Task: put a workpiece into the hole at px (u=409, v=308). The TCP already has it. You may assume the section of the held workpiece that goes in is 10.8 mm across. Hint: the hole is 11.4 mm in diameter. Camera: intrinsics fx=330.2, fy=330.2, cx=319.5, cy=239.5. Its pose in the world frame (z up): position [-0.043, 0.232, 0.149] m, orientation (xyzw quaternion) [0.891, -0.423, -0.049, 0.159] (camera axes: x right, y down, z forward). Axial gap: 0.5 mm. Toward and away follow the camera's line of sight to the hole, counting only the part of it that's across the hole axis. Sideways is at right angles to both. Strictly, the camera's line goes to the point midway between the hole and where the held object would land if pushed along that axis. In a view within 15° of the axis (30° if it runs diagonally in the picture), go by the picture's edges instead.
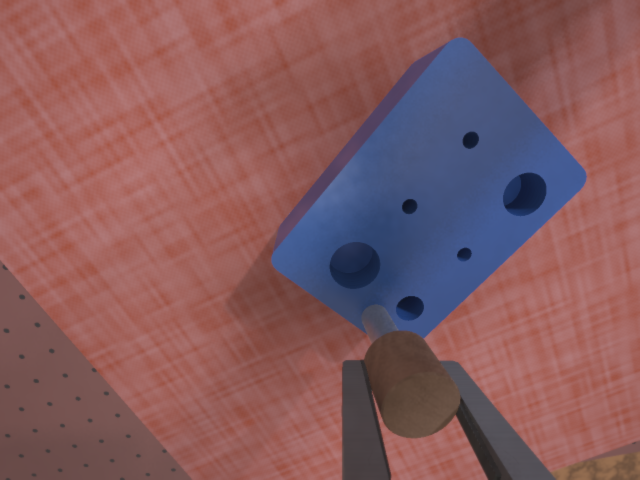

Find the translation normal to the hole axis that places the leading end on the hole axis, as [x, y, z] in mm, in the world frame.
[11.4, -9.0, 0.0]
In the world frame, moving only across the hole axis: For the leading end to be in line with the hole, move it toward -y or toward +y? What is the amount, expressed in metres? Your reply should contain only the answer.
0.0090 m -y
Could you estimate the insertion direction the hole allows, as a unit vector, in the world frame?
[0.00, 0.00, -1.00]
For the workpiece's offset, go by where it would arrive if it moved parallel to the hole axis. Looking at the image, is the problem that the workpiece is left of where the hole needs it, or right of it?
It's left of it.
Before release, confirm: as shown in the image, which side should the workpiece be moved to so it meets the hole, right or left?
Right
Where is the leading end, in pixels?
(374, 316)
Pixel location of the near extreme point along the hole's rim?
(404, 297)
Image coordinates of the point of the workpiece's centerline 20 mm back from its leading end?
(390, 347)
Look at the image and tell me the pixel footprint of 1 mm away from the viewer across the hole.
2.1
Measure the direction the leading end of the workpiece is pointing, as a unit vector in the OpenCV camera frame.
[-0.11, -0.30, 0.95]
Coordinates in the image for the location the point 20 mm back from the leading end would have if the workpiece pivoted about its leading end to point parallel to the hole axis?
(386, 348)
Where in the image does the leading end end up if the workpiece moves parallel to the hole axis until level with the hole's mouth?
(374, 315)
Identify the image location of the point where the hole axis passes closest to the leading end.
(410, 309)
